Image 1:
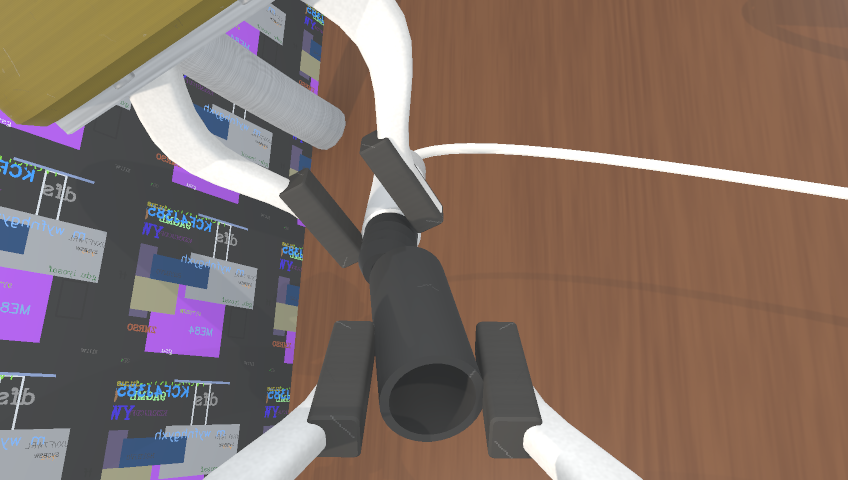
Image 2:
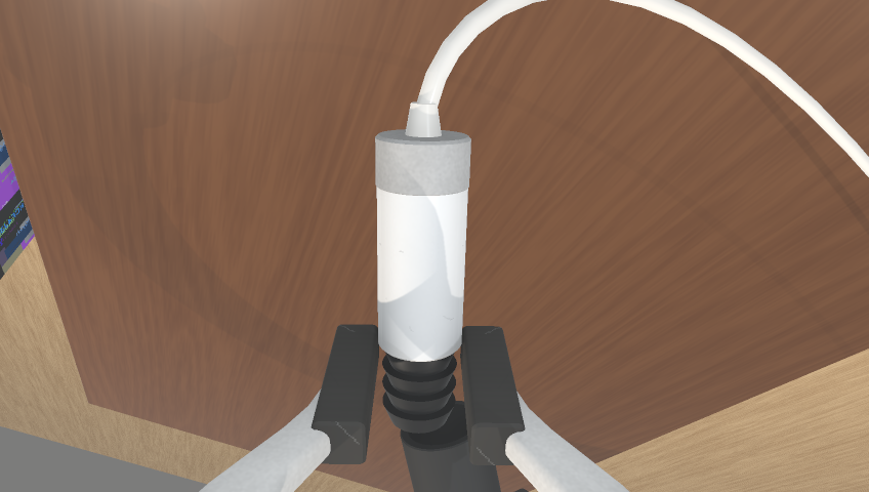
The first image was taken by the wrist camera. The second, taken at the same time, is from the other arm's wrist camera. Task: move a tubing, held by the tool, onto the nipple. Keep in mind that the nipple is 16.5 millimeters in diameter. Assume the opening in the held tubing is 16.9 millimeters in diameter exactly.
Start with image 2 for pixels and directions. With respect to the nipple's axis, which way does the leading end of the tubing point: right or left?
left
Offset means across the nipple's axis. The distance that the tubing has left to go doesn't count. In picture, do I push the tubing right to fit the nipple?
No
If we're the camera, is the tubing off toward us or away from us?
away from us
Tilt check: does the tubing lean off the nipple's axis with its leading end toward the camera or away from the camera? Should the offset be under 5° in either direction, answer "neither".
neither
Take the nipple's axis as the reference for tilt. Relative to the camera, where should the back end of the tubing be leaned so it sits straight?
Away from the camera
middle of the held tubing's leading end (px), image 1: (407, 280)
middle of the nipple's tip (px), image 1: (385, 272)
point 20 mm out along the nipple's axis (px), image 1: (378, 320)
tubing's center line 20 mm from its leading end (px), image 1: (415, 318)
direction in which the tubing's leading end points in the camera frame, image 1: [-0.13, -0.40, 0.91]
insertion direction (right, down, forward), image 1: [0.03, -0.55, 0.83]
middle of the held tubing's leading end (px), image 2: (442, 423)
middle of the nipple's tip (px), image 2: (418, 415)
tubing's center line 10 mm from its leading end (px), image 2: (450, 459)
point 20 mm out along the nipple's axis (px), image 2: (417, 487)
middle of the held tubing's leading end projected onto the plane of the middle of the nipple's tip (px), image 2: (442, 409)
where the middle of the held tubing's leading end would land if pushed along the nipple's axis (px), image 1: (407, 271)
